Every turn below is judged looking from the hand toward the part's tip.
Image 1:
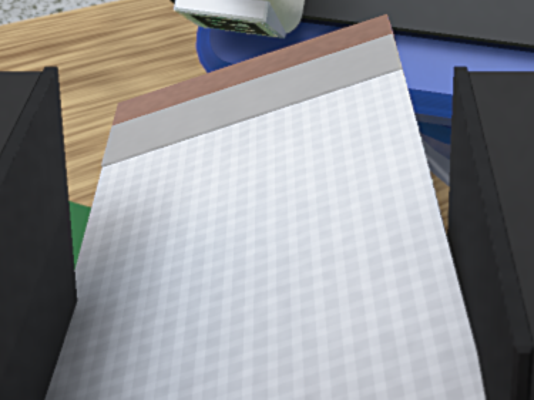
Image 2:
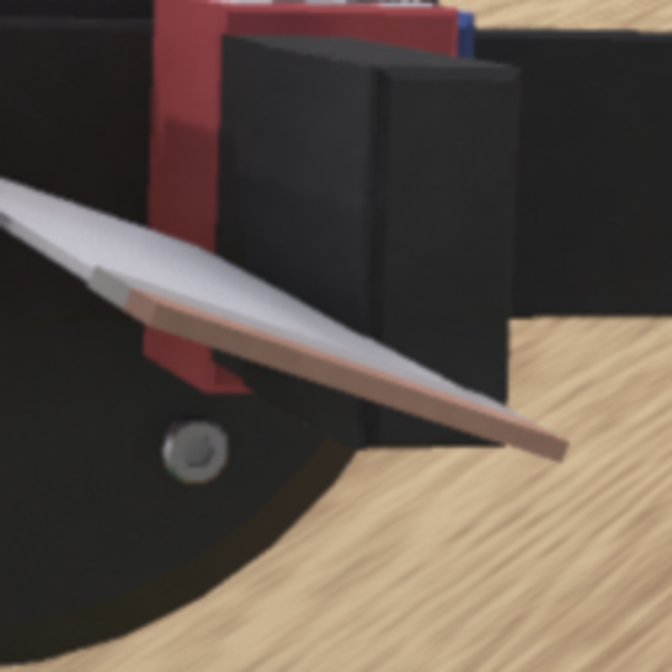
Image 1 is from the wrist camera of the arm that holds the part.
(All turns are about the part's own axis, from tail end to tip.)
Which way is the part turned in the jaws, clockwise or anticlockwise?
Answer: Anticlockwise
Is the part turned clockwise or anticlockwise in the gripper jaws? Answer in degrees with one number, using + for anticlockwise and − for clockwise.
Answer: 18
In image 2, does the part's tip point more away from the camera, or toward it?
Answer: Toward
